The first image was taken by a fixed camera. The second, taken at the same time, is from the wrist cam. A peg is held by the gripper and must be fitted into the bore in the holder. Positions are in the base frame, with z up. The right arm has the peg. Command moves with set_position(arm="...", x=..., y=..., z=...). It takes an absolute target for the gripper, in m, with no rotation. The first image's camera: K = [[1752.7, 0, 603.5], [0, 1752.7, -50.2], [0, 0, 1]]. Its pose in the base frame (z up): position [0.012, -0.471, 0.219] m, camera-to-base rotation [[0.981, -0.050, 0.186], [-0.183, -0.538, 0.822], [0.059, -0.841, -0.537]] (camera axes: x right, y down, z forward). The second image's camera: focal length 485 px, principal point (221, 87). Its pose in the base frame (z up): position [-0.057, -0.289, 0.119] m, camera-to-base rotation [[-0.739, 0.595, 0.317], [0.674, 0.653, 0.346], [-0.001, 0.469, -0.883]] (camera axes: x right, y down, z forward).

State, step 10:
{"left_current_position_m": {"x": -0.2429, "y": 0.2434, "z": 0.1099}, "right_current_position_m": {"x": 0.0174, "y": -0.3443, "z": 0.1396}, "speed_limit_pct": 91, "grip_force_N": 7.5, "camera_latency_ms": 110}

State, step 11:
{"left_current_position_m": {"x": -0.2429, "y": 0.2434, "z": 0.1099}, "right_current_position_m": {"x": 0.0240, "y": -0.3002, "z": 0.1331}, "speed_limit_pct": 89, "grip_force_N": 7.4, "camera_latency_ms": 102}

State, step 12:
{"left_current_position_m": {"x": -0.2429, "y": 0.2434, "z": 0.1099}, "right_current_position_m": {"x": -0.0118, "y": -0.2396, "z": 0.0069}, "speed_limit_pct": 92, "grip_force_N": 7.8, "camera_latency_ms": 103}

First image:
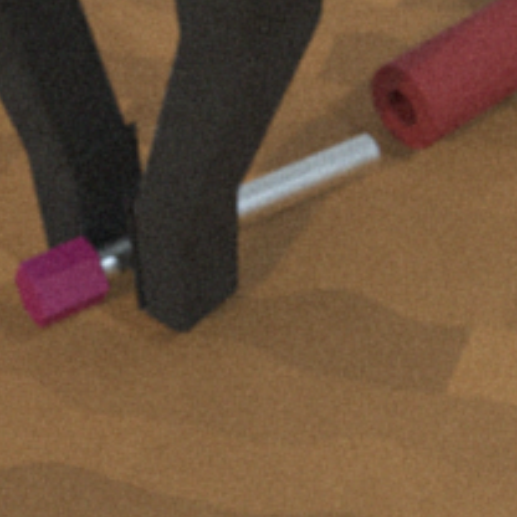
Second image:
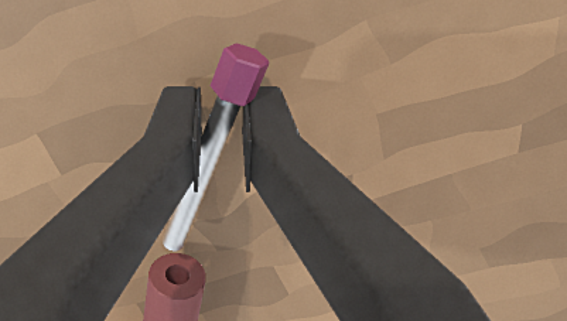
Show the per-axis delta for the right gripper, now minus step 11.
{"x": -0.0358, "y": 0.0606, "z": -0.1262}
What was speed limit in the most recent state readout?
92%
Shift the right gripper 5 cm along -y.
set_position(arm="right", x=-0.0118, y=-0.2896, z=0.0069)
